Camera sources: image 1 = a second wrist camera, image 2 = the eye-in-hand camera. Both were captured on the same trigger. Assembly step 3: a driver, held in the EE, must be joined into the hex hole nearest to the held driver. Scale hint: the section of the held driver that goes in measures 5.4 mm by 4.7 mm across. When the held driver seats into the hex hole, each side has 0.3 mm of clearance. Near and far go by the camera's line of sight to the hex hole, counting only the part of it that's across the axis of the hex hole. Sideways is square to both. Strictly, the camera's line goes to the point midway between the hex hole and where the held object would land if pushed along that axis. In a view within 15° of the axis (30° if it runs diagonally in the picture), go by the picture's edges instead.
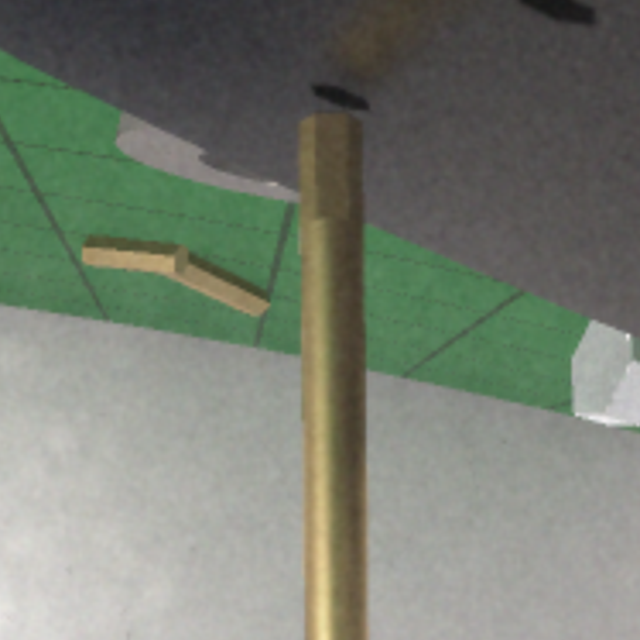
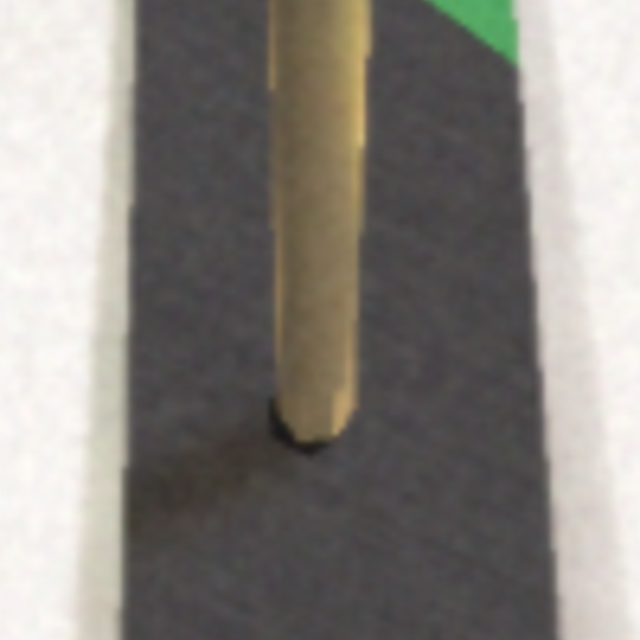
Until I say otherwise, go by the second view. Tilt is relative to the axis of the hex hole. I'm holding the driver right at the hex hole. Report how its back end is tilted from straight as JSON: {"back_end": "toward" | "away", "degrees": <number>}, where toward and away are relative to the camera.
{"back_end": "toward", "degrees": 15.3}

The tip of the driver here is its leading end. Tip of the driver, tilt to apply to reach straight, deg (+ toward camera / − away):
15.3°

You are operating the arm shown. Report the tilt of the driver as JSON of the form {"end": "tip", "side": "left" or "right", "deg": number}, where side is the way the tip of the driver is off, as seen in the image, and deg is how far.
{"end": "tip", "side": "right", "deg": 13.8}

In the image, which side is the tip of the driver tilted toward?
Right

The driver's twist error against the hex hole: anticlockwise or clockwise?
The twist error is anticlockwise.

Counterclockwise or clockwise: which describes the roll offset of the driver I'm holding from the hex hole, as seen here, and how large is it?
Counterclockwise, 21.0°.

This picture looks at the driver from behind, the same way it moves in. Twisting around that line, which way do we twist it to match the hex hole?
Clockwise.
